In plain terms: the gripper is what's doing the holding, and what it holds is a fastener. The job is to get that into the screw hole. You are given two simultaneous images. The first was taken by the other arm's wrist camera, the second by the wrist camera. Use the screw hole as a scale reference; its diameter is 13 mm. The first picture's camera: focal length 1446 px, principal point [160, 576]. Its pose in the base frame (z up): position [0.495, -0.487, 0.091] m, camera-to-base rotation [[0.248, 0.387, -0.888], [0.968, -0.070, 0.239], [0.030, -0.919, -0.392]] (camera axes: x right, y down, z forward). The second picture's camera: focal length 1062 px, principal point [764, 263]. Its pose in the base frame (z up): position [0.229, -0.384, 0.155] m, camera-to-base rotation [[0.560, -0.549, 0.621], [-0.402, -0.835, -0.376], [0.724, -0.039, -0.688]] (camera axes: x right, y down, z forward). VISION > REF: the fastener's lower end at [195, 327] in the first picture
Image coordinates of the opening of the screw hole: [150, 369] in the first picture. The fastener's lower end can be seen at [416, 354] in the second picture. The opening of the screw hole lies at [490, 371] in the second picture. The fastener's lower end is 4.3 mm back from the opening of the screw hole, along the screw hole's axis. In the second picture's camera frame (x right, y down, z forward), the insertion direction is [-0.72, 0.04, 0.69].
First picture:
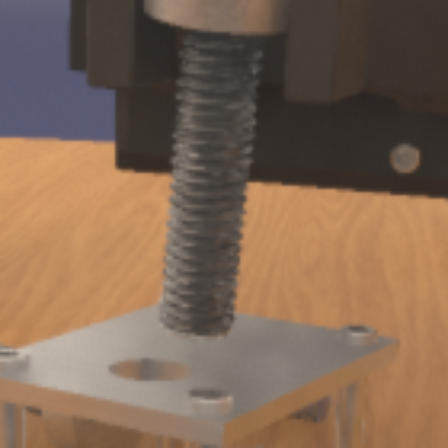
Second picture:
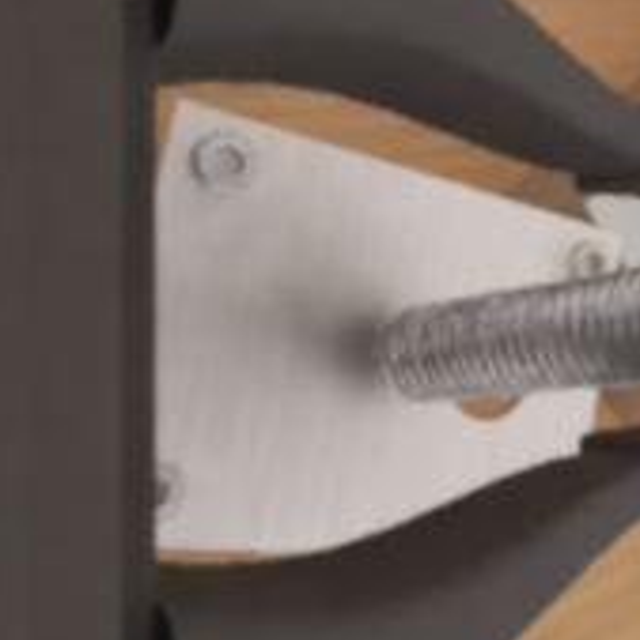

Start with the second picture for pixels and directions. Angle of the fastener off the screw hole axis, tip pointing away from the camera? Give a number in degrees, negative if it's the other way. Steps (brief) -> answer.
Tip at [416, 354]
30 mm back along its center line: [598, 330]
If it were straight, that would be at [567, 361]
The difference has a component of 31.7 px farther from the camera
At about 8.05 px/mm, that's 31.7 / 8.05 = 3.9 mm
Its rear end leans asin(3.9 / 30) = 7° that way, so its tip points closer to the camera
=> -7
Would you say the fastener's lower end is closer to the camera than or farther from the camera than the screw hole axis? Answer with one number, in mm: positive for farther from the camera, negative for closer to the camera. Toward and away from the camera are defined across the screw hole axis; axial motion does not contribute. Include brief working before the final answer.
The second picture: tip at [416, 354], screw hole at [490, 371]
The first picture: tip at [195, 327], screw hole at [150, 369]
Let g be the gap along the axis, d the offset away from the second picture's camera, and s the offset downward in the second picture
s ≈ -1.6 mm
In the second picture it looks -8.6 mm out along the axis: 0.53 g + 0.85 d + 0.01 s = -8.6
In the first picture it looks 6.9 mm out along the axis: 0.97 g - 0.23 d + 0.11 s = 6.9
Solving: g = 4.3 mm, d = -12.8 mm
=> -12.8
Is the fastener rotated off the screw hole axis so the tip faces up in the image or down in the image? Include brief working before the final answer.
Tip at [416, 354]
30 mm back along its center line: [598, 330]
If it were straight, that would be at [567, 361]
The difference has a component of 32.7 px up in the image
At about 9.89 px/mm, that's 32.7 / 9.89 = 3.3 mm
Its rear end leans asin(3.3 / 30) = 6° that way, so its tip points down in the image
=> Down
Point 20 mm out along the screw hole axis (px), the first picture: [154, 237]
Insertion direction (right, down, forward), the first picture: [-0.03, 0.92, 0.39]
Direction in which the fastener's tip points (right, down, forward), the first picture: [-0.07, 0.84, 0.54]
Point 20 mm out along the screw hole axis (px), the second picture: [583, 377]
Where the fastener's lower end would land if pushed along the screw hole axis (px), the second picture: [399, 354]
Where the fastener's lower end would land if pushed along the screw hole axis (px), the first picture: [194, 353]
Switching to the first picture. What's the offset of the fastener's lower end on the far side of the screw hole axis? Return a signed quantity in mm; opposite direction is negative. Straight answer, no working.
10.9
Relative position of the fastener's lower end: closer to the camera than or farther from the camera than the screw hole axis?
Farther
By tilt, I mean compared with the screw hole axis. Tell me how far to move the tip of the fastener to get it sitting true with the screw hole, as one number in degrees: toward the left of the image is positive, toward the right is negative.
-3°
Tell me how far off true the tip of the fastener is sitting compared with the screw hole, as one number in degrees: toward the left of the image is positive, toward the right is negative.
3°
